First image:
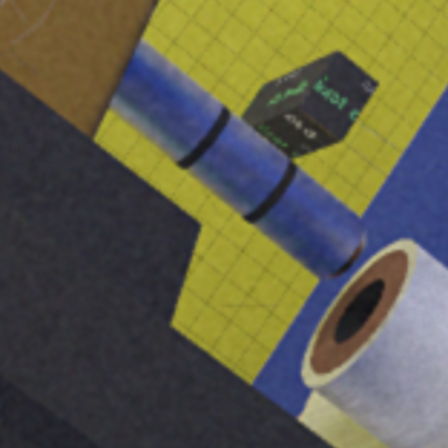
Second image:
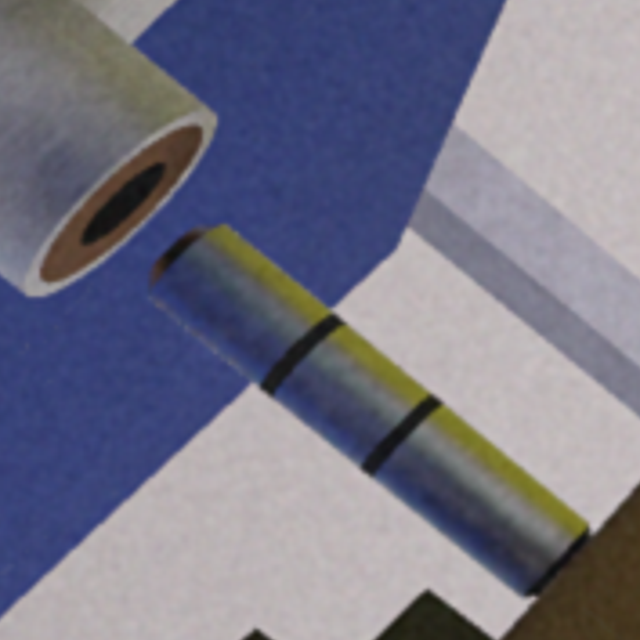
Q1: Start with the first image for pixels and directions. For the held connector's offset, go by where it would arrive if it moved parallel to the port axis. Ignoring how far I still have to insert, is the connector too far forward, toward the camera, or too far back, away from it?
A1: It's too far back.

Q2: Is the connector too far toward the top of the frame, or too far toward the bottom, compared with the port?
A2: Too far toward the top
